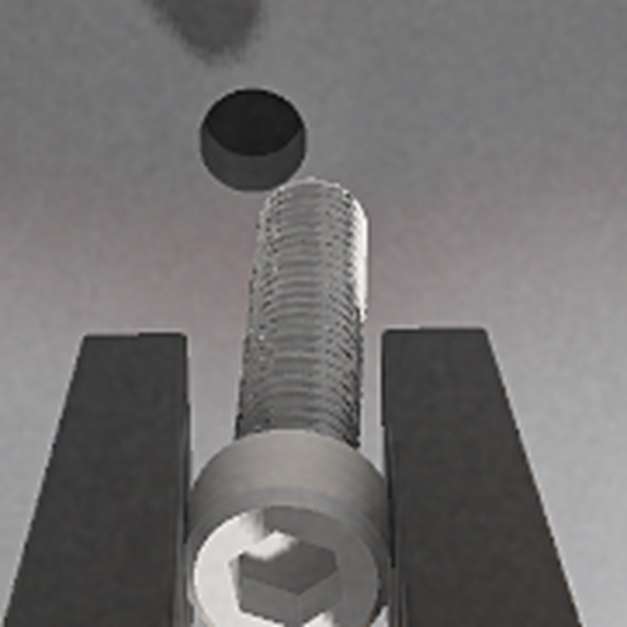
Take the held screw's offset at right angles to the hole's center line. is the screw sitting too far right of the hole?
yes

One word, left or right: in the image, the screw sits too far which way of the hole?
right

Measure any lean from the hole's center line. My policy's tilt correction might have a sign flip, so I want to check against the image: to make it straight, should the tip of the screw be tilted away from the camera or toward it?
The tip should be tilted away from the camera.

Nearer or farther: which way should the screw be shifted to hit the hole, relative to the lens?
Nearer

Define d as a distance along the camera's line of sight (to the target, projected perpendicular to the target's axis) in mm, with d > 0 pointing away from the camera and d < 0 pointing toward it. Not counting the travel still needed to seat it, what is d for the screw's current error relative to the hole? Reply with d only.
2

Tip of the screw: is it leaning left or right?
Right.
